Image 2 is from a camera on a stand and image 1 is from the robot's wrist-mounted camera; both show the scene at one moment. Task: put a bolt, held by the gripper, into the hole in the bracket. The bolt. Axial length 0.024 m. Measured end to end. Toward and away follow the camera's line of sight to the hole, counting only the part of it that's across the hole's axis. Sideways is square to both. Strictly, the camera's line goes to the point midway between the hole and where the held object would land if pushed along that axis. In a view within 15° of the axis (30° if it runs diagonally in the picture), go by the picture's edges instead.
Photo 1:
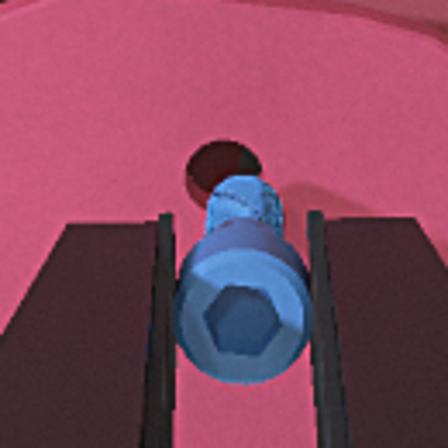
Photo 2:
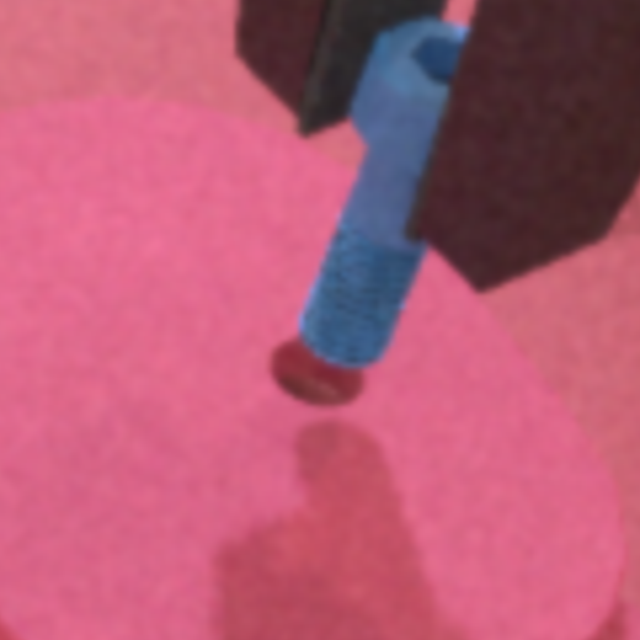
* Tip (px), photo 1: (245,211)
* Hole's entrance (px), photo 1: (223,177)
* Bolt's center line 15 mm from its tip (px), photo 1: (243,276)
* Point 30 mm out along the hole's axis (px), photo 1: (222,349)
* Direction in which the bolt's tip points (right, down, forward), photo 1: [0.02, -0.11, 0.99]
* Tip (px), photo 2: (341,338)
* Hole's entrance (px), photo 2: (317,371)
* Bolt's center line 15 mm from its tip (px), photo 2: (410,165)
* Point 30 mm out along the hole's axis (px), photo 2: (426,38)
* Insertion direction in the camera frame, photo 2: [-0.06, 0.74, 0.67]
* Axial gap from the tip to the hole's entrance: 5.0 mm
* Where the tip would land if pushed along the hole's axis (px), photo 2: (323,392)
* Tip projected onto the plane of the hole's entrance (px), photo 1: (244,186)

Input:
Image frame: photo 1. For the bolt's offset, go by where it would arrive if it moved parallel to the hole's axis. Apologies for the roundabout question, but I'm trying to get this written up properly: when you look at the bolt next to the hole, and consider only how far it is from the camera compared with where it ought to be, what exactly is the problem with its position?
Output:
It's too far from the camera

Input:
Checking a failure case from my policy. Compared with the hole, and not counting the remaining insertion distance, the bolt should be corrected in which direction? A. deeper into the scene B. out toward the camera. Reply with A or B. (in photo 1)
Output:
B

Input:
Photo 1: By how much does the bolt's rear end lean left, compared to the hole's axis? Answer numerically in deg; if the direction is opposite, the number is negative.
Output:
0.8

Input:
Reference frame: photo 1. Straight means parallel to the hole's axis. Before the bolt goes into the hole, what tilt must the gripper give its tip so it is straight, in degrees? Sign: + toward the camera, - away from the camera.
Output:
+5.2°
